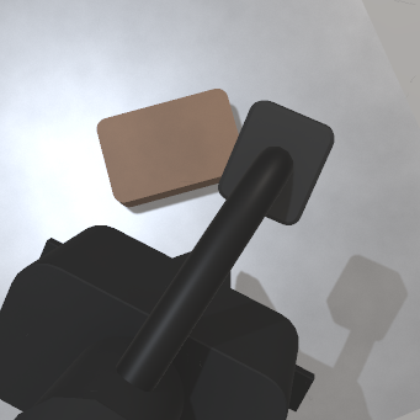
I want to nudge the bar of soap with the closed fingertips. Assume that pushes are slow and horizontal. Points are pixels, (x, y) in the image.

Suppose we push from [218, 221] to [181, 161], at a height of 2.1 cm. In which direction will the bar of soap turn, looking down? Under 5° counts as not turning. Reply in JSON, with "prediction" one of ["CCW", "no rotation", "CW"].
{"prediction": "no rotation"}
